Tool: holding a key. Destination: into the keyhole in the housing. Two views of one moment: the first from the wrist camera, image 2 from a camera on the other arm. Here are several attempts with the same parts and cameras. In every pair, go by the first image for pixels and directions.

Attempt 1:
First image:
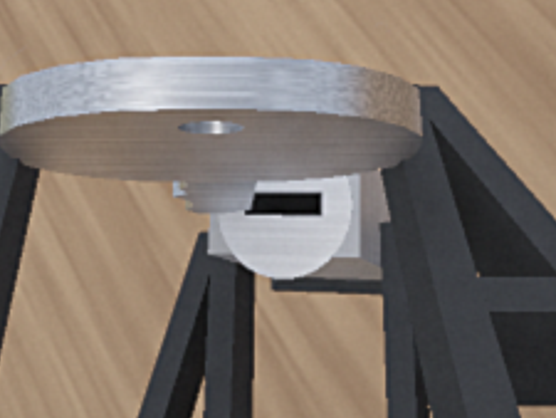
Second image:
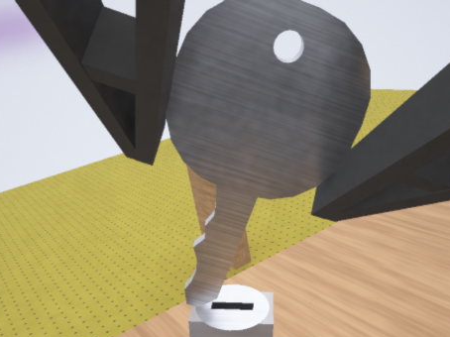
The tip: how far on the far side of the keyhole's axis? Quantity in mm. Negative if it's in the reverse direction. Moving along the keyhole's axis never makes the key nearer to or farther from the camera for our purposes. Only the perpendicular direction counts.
7
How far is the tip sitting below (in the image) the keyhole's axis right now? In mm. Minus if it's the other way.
3
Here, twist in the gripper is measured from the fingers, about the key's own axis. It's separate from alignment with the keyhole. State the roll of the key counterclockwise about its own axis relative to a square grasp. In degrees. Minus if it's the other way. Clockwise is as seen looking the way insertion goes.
0
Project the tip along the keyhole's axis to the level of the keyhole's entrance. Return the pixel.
[212, 204]
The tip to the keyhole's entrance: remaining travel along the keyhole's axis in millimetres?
1 mm

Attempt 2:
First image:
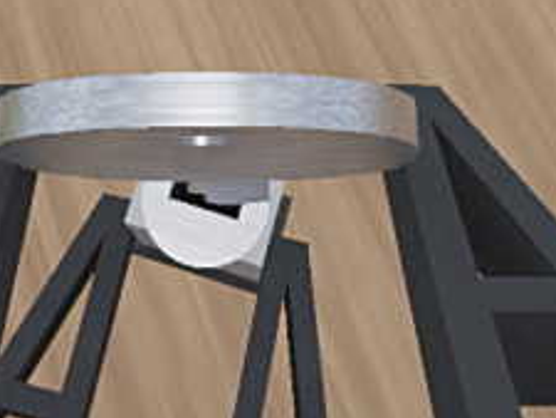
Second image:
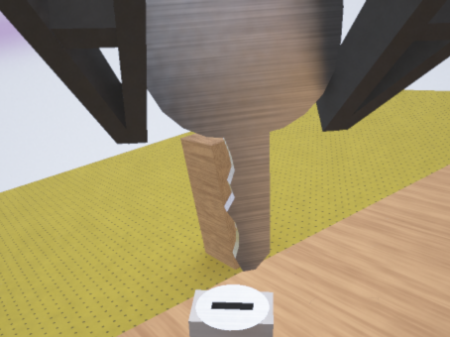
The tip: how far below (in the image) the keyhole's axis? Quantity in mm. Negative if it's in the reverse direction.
0
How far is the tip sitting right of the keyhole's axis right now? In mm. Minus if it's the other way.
3
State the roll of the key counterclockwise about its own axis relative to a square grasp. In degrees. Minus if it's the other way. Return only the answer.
0
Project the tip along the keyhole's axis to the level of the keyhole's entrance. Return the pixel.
[232, 203]
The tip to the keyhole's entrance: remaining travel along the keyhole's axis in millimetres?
8 mm

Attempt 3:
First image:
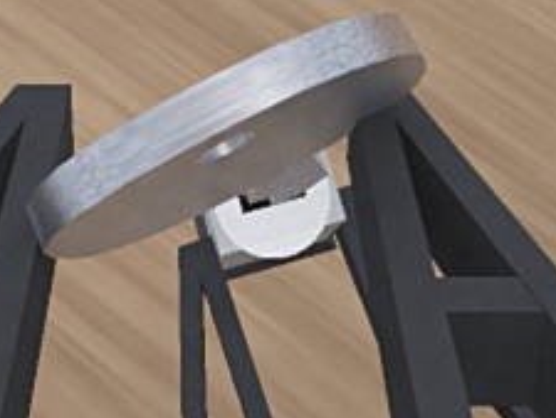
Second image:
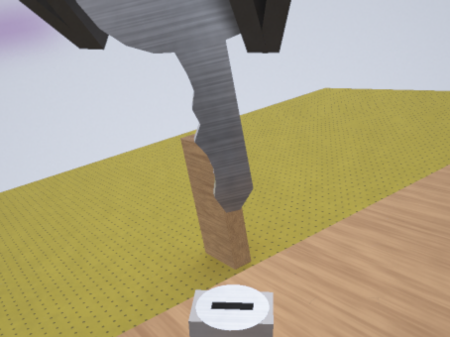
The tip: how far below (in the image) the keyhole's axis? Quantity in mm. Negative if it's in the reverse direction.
2
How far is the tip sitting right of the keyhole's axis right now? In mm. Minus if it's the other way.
1
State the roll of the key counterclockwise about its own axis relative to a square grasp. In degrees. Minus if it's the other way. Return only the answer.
26
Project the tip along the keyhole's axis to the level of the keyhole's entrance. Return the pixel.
[280, 210]
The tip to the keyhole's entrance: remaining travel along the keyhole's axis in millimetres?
21 mm

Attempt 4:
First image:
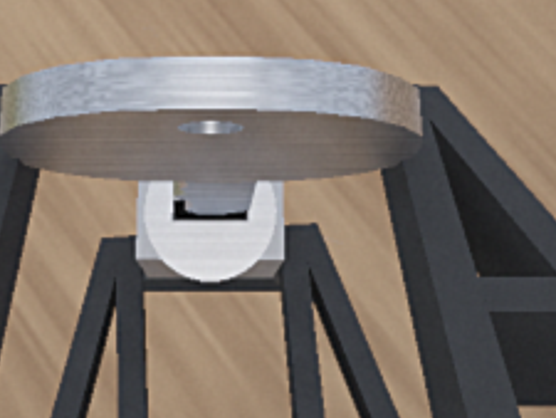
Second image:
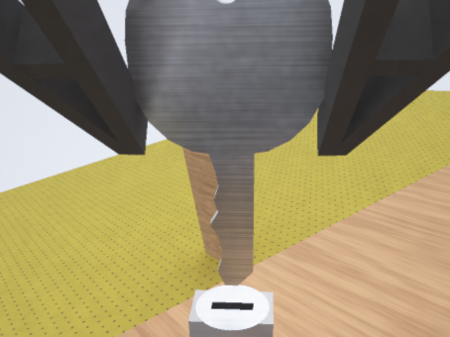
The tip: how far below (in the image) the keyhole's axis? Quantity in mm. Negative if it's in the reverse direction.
0
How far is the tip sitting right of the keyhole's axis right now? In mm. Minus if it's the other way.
0
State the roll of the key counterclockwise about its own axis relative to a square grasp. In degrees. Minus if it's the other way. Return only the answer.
0
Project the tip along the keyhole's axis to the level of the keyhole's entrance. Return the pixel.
[210, 210]
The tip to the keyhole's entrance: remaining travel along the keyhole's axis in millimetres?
5 mm

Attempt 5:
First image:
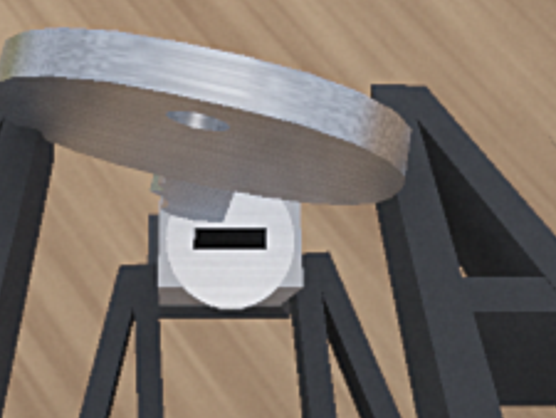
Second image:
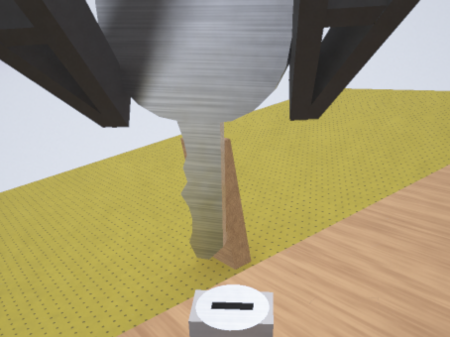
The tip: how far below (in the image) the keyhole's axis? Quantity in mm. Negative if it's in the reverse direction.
-2
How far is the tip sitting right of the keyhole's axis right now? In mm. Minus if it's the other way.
-5
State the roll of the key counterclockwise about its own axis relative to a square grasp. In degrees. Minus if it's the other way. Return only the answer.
-12
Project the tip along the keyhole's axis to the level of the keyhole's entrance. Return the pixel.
[184, 222]
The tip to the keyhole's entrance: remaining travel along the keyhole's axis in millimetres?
10 mm

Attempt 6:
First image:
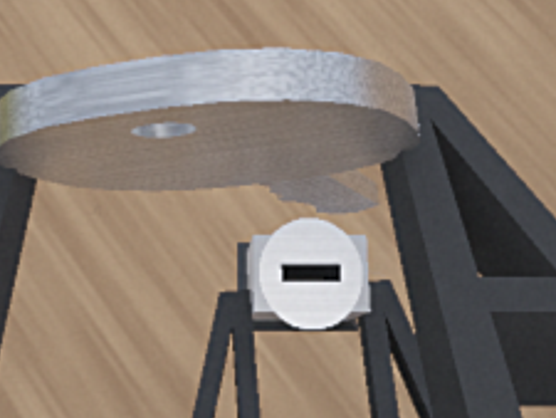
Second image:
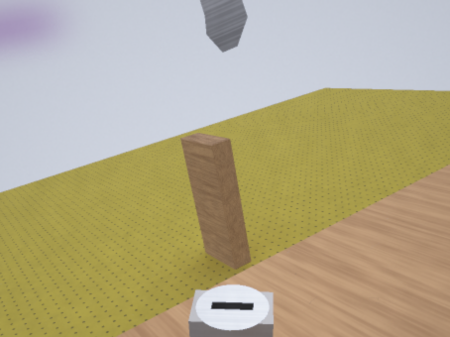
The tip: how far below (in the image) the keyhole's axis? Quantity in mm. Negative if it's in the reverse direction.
-3
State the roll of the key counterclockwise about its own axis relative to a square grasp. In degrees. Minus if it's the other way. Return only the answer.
4
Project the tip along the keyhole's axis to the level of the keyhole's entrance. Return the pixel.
[310, 246]
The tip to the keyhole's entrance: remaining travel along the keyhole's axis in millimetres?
44 mm
